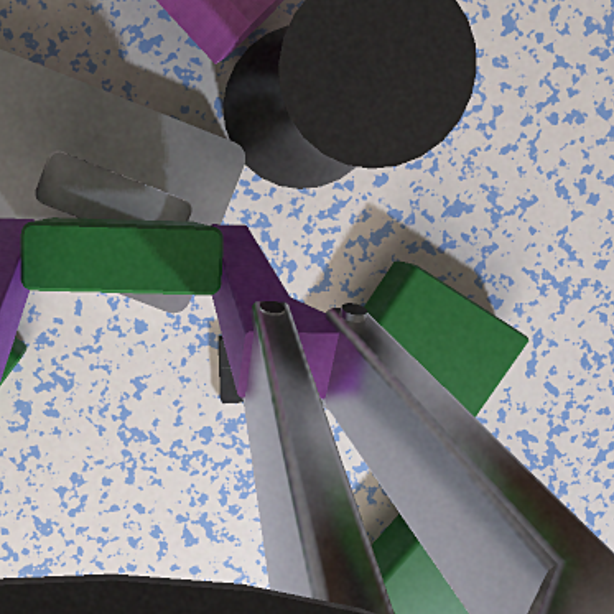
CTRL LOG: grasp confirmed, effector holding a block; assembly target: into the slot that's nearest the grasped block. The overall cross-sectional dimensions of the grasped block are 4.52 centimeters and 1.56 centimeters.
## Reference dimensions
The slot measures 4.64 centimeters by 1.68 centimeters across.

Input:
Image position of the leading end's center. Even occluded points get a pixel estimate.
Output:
[122, 246]
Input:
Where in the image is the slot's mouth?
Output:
[113, 201]
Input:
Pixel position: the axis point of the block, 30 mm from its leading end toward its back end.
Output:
[121, 255]
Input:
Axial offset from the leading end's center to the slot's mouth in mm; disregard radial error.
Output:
Can't tell exactly when looking along the axis: roughly 0 to 16 mm. A side view would settle it.
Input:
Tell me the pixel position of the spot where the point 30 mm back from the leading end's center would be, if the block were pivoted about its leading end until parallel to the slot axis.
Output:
[121, 255]
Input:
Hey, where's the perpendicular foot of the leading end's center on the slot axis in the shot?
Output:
[113, 201]
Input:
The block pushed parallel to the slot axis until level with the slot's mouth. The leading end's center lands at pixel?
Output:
[122, 244]
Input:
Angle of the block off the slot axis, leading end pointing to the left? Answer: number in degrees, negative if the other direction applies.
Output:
0.0
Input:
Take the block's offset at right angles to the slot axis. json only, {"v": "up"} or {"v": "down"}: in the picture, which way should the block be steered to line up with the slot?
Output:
{"v": "up"}
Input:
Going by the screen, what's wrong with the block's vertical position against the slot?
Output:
It's low
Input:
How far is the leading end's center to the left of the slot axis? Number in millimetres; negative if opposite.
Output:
-2.6
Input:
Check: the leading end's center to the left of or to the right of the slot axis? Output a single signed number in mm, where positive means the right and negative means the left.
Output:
2.6
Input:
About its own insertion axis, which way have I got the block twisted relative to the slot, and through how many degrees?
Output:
Counterclockwise, through 19.5 degrees.
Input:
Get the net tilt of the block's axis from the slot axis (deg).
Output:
0.0 degrees
